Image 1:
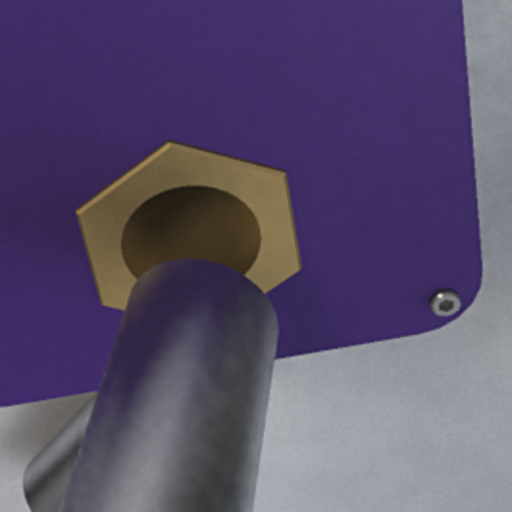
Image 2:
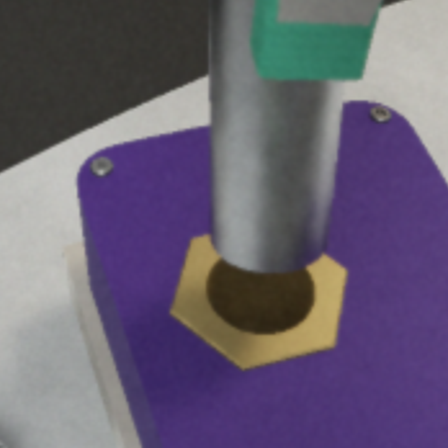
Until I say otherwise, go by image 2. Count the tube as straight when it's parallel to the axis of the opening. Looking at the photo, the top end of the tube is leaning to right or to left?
left
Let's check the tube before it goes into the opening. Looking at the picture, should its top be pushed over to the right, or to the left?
Right
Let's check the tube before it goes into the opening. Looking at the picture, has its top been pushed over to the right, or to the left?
Left
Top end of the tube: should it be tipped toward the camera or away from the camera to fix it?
toward
